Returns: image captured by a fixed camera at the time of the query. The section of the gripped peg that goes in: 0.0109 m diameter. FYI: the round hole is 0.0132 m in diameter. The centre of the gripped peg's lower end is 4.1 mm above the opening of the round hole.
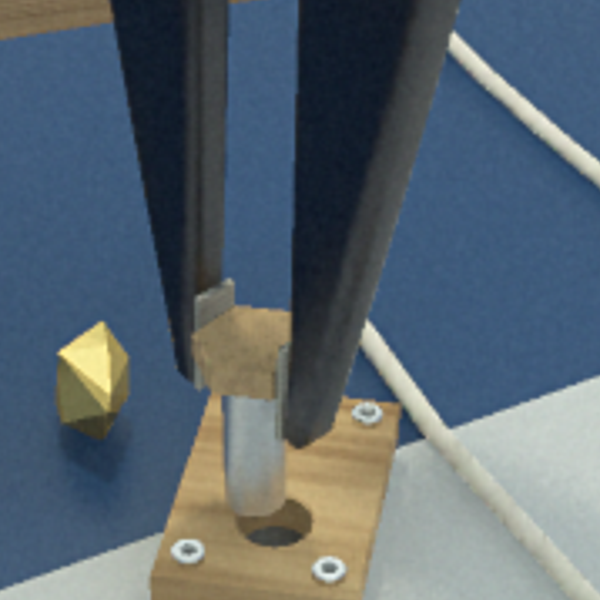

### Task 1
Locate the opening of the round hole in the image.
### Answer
[275, 519]

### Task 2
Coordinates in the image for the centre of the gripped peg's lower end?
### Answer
[255, 499]

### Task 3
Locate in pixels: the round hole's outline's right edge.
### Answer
[312, 519]

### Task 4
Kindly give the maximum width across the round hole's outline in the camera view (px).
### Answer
75 px

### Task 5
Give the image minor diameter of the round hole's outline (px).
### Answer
51 px

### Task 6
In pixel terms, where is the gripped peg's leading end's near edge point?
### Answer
[255, 517]

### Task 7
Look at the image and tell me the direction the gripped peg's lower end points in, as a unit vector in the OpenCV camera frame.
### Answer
[-0.01, 0.84, 0.54]

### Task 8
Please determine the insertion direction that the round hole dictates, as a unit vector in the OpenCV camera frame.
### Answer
[-0.03, 0.85, 0.53]

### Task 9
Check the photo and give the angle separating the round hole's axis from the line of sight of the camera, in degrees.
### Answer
48 deg

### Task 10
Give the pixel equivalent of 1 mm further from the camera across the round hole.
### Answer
3.9

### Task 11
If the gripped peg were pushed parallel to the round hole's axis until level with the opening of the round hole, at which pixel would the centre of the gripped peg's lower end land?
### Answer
[255, 516]

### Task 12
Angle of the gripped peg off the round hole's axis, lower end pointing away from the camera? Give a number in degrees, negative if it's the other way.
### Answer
+1

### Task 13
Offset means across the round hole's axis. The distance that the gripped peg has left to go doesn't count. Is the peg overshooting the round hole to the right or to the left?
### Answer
left

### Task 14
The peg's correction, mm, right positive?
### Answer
3.4 mm
